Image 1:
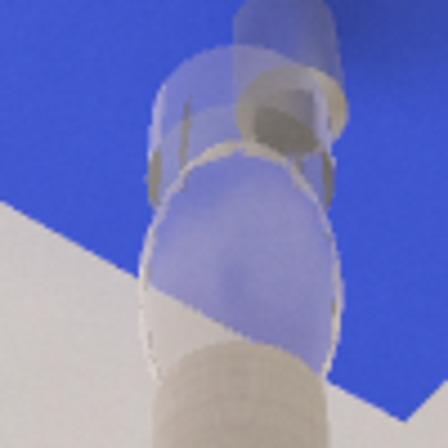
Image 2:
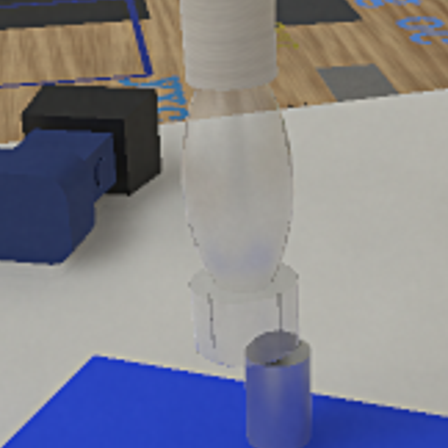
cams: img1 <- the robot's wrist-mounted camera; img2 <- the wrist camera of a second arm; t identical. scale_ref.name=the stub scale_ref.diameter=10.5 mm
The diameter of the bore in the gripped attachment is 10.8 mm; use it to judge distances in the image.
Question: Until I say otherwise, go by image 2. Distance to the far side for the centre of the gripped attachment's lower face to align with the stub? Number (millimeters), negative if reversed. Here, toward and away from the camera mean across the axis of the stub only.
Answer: 0.8
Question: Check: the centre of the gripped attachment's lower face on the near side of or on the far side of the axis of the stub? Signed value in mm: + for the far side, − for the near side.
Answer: -0.8
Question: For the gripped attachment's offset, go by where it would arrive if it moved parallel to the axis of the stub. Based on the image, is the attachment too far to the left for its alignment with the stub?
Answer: Yes
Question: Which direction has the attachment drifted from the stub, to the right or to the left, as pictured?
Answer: It has drifted to the left.
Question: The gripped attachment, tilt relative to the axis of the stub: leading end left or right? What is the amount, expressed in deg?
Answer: right, 2°
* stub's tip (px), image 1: (292, 122)
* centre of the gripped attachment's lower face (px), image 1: (240, 121)
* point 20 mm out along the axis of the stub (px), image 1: (304, 249)
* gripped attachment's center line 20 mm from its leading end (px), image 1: (240, 245)
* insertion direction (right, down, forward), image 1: [-0.03, -0.42, 0.91]
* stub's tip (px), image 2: (277, 341)
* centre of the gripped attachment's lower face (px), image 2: (247, 342)
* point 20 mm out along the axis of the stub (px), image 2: (276, 221)
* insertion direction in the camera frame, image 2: [0.04, 0.83, 0.56]
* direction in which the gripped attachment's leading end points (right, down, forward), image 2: [0.07, 0.83, 0.55]
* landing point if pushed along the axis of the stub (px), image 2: (247, 344)
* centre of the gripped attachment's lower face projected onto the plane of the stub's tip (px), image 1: (240, 119)
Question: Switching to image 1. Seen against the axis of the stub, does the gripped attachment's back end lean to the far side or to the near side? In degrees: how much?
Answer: near side, 1°
